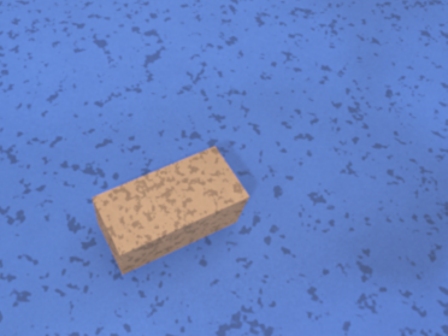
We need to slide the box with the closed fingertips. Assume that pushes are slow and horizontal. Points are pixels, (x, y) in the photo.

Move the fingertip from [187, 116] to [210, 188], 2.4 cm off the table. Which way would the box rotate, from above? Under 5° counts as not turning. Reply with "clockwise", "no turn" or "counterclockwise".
clockwise
